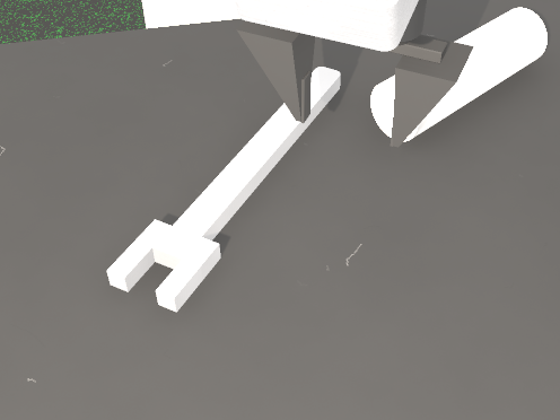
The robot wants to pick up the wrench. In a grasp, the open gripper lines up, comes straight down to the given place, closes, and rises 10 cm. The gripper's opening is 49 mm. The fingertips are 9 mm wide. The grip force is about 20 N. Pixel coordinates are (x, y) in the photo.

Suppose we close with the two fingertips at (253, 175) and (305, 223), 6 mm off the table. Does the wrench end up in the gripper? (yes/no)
no
